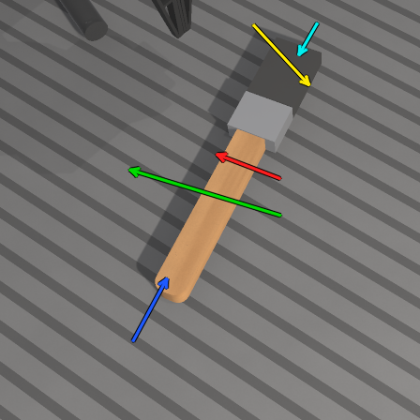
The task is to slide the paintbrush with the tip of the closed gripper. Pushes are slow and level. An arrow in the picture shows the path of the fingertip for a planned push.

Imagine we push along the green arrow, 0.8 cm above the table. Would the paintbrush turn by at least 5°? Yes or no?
Yes
